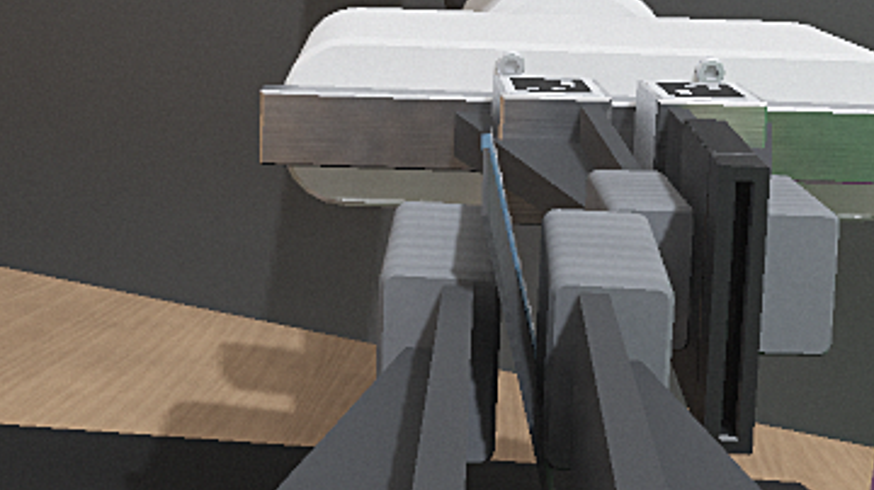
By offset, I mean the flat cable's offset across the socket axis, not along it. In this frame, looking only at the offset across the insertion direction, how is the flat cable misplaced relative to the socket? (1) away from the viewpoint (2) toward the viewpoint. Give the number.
2
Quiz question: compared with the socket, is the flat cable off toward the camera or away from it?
Toward it
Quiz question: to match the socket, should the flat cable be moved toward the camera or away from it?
Away from it
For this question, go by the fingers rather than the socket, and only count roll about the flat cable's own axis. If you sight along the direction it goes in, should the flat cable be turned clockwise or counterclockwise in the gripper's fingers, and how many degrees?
Clockwise, 14 degrees
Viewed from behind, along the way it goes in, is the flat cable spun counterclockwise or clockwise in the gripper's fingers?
counterclockwise
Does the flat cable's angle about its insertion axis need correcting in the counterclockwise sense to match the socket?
No.
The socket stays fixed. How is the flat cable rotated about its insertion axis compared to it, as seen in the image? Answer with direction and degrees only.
counterclockwise 14 degrees
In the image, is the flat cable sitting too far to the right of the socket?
No
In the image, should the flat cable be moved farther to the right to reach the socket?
Yes
